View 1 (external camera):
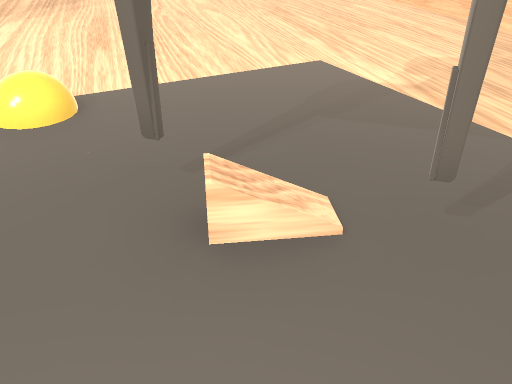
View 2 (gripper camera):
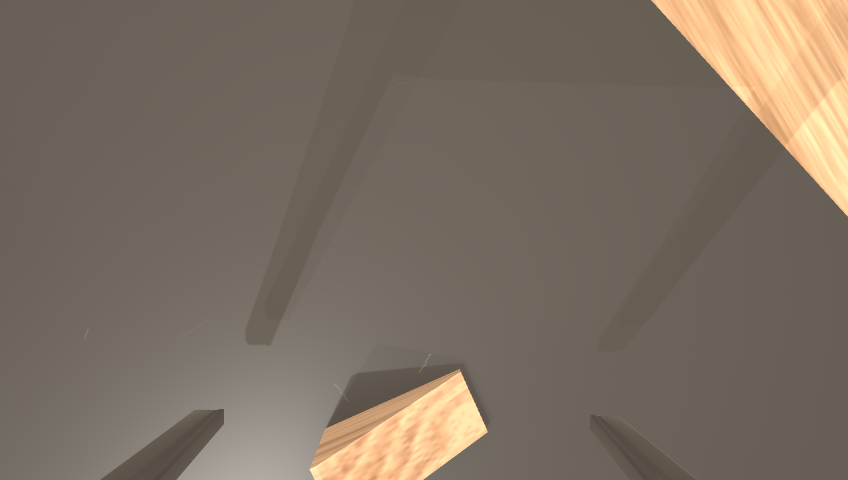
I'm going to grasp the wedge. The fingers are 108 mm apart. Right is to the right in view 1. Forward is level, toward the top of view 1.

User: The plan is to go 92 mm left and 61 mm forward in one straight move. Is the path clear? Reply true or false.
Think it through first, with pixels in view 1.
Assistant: Path of the gripper's tip: (284, 156) to (95, 103)
Height above the table: 23 mm to 23 mm
Nothing is in the way.
Answer: true
